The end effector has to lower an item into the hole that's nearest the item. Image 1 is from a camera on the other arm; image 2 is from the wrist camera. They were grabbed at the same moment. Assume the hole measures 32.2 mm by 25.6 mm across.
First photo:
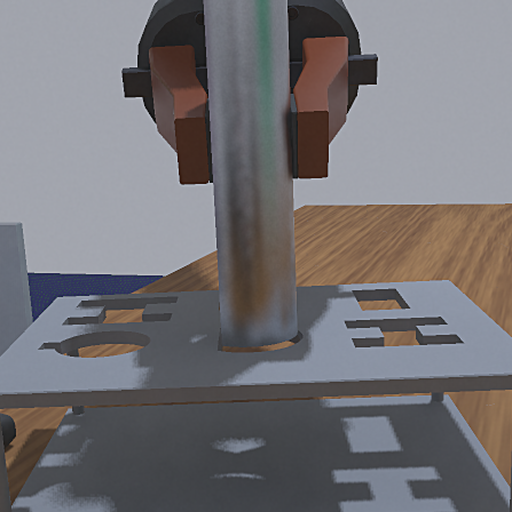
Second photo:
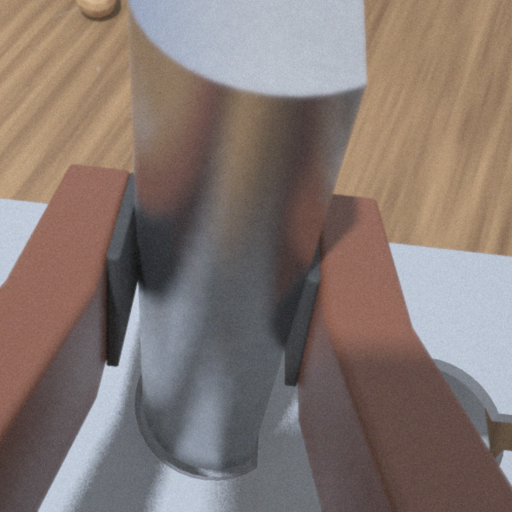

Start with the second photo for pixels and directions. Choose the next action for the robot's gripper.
It's lined up and straight, so push it straight in.

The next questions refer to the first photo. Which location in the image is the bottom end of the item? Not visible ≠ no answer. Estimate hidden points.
(250,333)

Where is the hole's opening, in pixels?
(250,337)

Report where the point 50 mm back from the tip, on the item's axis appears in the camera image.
(243,179)

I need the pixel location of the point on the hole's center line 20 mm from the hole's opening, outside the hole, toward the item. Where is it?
(247,277)

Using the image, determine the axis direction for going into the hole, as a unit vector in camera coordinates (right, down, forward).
[0.05, 0.97, 0.25]

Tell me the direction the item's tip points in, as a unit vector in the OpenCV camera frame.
[0.05, 0.97, 0.25]

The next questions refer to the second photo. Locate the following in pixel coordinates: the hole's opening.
(213,399)

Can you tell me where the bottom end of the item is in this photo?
(214,396)

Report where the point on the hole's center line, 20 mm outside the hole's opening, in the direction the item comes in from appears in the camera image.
(219,361)

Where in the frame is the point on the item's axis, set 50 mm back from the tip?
(232,281)

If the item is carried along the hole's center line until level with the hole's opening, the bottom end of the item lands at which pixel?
(213,399)

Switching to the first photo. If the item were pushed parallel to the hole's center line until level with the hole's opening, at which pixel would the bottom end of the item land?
(250,337)
